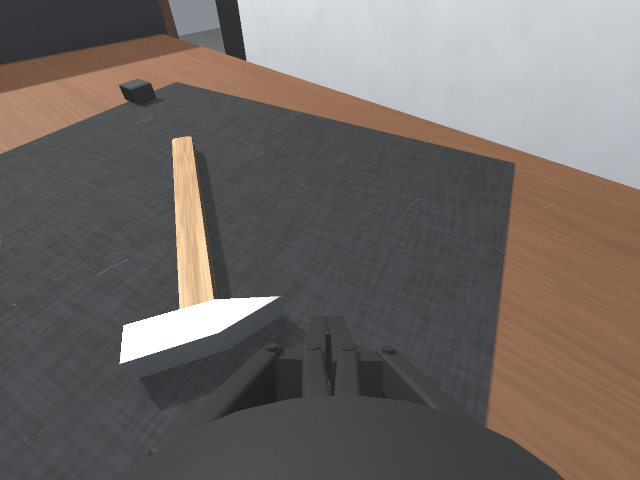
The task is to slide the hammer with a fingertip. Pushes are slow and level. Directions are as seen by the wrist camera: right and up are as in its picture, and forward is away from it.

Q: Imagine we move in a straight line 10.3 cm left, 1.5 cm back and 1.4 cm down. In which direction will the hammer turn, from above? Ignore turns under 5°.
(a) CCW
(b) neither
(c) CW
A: b

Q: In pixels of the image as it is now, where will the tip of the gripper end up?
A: (102, 376)
